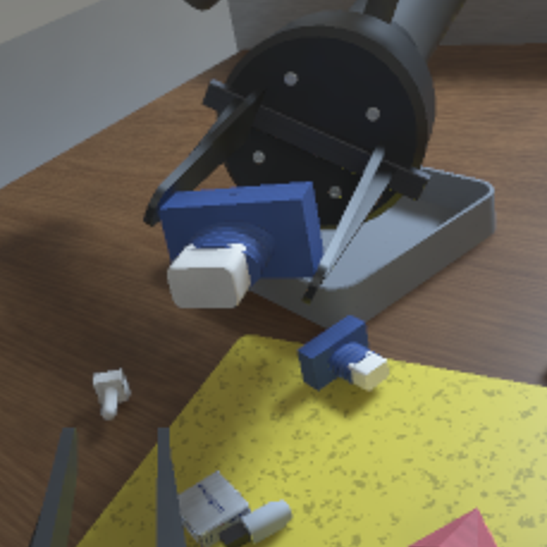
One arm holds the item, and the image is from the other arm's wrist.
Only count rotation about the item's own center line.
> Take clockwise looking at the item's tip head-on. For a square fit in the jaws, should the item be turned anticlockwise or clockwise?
clockwise

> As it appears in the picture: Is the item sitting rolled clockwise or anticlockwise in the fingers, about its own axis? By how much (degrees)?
anticlockwise, 32°

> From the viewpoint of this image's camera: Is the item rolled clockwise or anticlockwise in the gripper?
anticlockwise

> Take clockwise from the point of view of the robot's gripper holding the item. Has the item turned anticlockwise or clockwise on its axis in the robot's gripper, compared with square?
clockwise
